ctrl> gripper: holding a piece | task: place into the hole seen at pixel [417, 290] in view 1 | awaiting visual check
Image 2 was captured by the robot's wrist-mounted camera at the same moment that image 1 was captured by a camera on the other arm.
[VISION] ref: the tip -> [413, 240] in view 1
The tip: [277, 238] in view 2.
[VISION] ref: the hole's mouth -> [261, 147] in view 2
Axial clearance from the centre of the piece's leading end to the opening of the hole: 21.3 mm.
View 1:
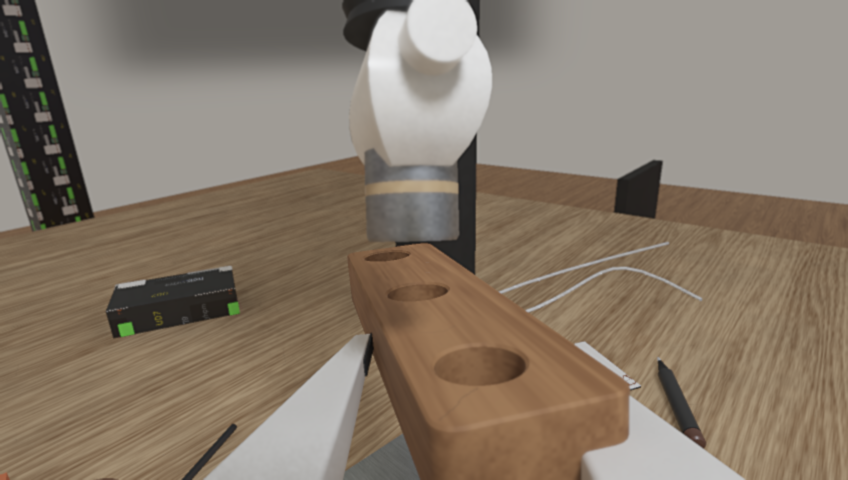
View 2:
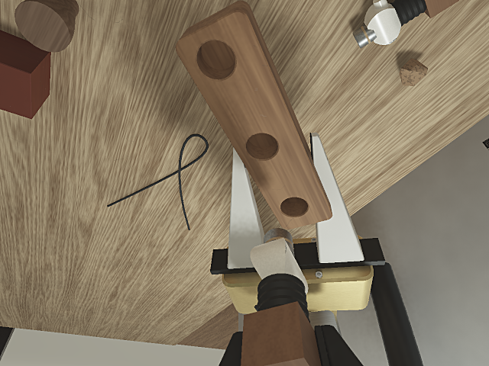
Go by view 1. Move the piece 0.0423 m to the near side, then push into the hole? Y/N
No. That move goes the wrong way. Tilt the piece's rear end 3 deg left and 10 deg to the near side, pivoting on its tip. Shift the piece 0.0423 m to the far side. Then push it straight in.
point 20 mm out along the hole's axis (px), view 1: [410, 211]
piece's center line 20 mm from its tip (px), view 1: [409, 113]
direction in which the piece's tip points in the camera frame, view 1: [0.03, 1.00, 0.04]
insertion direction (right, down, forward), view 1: [0.08, 0.97, 0.22]
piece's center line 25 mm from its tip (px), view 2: [280, 276]
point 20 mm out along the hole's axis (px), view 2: [260, 174]
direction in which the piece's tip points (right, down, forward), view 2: [0.05, -0.51, 0.86]
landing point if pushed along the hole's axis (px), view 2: [277, 208]
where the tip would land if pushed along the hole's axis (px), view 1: [423, 364]
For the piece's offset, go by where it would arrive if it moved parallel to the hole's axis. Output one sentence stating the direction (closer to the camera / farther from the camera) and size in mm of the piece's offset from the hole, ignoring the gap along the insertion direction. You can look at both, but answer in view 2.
The piece is 41.5 mm farther from the camera.
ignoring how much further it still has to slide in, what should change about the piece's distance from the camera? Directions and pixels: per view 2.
make it closer
